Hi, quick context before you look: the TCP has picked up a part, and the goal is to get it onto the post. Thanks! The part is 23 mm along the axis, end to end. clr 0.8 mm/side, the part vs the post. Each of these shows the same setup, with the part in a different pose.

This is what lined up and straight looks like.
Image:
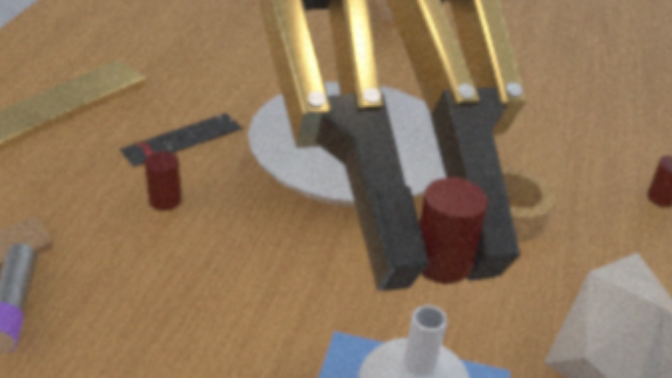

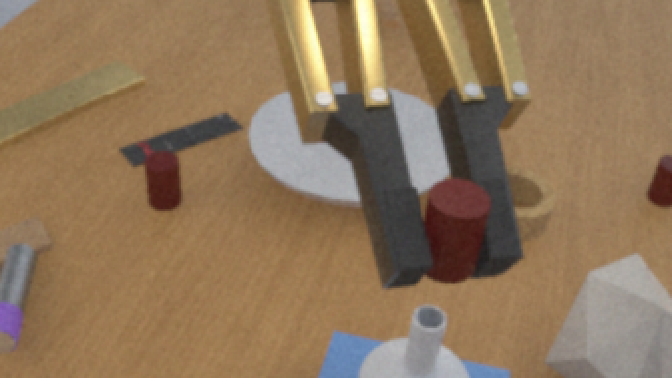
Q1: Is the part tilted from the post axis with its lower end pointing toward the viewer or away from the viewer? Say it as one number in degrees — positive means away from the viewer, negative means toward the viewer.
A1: 0

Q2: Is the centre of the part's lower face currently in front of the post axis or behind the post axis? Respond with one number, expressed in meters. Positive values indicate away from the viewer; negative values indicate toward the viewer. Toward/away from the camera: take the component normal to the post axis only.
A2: 0.0029
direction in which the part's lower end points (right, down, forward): [-0.06, 0.70, 0.71]
